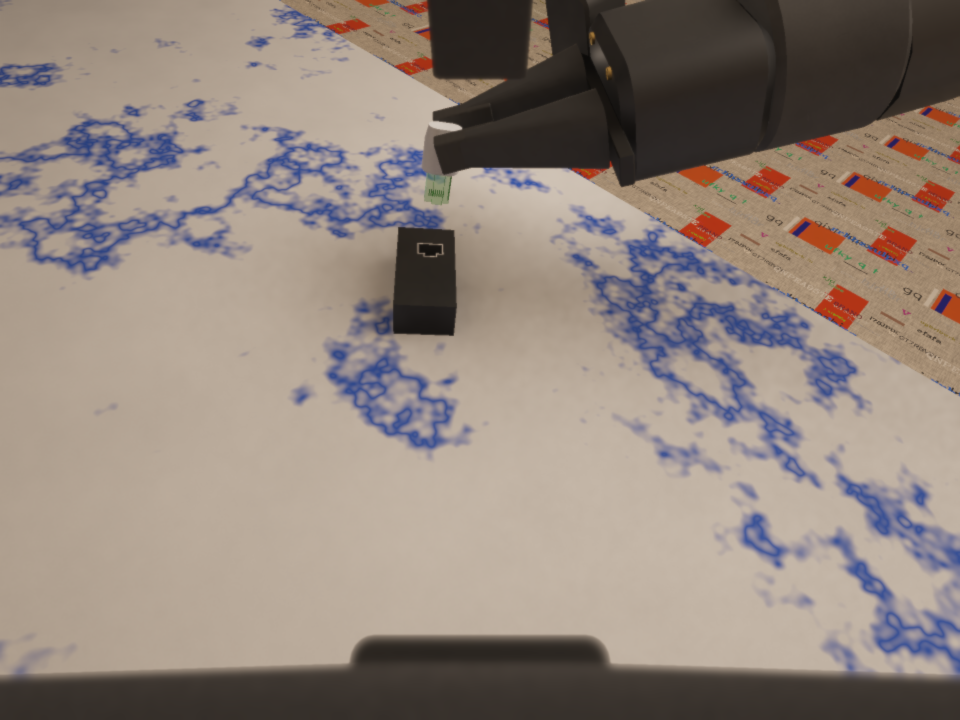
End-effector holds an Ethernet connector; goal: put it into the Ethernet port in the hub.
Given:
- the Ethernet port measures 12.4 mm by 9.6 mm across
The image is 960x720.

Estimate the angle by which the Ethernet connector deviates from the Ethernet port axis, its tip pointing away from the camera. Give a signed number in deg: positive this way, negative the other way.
-11
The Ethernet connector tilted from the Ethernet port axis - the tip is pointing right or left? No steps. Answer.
left
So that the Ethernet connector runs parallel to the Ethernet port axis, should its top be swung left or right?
left
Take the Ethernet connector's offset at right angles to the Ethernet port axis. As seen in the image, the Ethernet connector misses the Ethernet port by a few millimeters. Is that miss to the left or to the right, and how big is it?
To the right, 1.6 mm
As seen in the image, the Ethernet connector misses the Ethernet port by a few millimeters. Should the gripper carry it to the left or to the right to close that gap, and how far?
To the left, 1.6 mm
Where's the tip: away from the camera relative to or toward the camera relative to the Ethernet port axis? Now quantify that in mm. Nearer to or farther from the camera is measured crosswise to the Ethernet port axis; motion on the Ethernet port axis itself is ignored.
2.6 mm away
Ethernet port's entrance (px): [430, 248]
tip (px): [436, 200]
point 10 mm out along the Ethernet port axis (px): [431, 233]
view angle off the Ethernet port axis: 51°
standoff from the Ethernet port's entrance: 28.4 mm
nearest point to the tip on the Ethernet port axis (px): [432, 203]
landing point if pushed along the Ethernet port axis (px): [433, 245]
